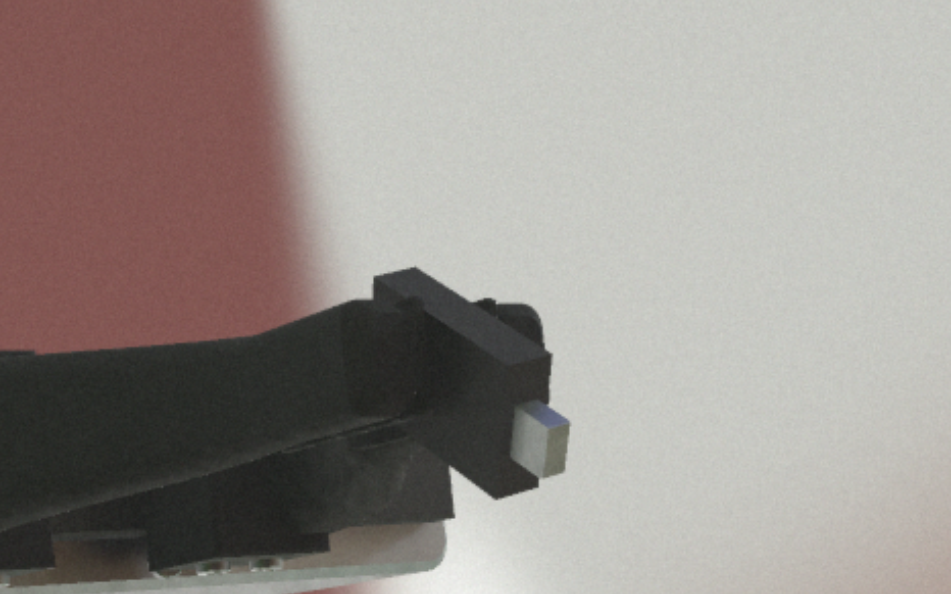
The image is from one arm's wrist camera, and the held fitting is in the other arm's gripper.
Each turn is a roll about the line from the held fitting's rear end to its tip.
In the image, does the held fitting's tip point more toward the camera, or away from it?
Toward

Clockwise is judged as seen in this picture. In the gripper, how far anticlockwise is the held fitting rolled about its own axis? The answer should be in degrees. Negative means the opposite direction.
14
